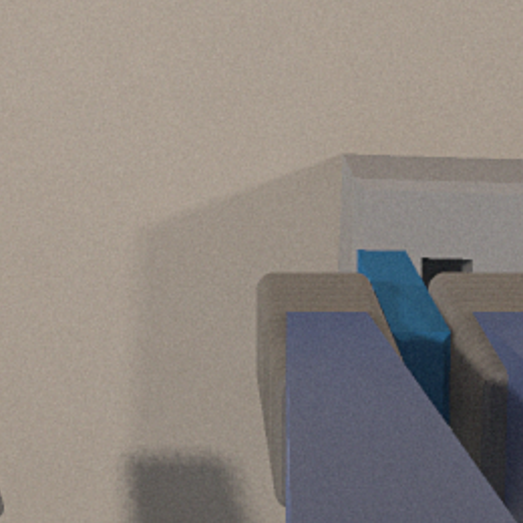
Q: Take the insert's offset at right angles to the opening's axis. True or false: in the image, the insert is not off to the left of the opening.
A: False
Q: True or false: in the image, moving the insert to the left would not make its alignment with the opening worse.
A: False
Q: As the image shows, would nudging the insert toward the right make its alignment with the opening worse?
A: No
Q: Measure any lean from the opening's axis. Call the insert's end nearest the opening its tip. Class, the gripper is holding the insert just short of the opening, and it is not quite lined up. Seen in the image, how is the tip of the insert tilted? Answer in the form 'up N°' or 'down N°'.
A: down 2°
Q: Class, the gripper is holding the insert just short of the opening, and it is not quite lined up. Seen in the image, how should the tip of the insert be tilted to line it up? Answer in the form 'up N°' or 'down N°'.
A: up 2°
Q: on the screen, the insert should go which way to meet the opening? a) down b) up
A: a
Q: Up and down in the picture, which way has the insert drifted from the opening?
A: Up
